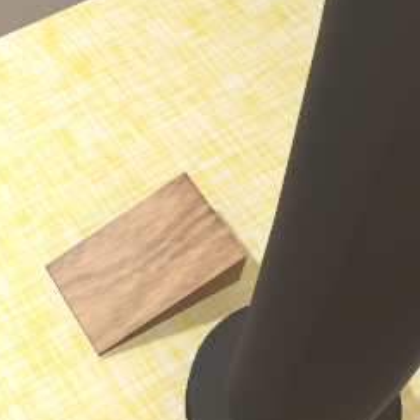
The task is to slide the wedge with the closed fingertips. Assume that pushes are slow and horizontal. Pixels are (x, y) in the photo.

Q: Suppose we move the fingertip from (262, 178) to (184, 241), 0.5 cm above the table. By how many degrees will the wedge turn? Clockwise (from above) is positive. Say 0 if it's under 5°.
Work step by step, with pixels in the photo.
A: In the photo, it goes mostly left.
The center of mass is at (161, 256).
The push's line passes through the center of mass.
Pushing left, through the center of mass, slides it with almost no turn.
Answer: 0
